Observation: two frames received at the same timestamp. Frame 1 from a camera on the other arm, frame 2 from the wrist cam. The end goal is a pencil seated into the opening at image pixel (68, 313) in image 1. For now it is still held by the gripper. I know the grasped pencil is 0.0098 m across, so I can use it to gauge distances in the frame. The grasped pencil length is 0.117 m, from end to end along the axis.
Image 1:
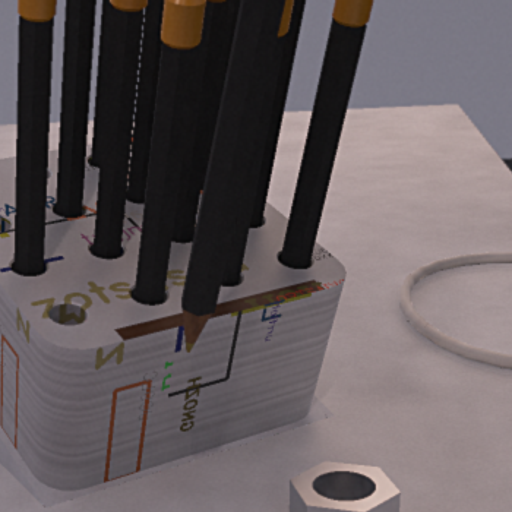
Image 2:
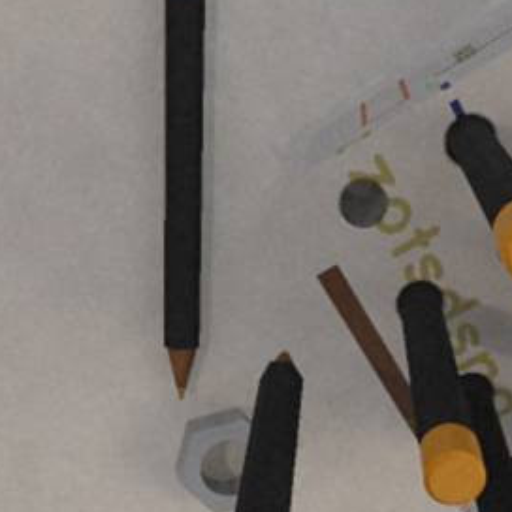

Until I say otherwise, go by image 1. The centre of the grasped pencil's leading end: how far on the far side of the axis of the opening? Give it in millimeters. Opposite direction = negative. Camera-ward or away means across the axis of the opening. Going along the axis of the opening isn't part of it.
-17.0
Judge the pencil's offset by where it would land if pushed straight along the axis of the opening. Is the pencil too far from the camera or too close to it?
Too close to the camera, by 17.0 mm.
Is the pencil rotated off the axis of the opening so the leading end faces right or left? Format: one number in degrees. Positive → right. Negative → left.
-2
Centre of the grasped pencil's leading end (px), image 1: (188, 351)
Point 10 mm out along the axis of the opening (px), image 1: (70, 283)
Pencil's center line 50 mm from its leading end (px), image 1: (224, 182)
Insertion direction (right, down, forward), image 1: [-0.07, 0.76, 0.65]
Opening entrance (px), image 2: (363, 204)
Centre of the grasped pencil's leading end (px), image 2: (285, 351)
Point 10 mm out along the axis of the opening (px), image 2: (364, 215)
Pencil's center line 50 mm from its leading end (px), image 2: (270, 458)
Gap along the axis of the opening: 3.7 mm
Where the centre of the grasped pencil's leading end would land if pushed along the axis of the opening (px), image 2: (286, 346)
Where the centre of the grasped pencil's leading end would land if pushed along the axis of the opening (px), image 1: (186, 362)
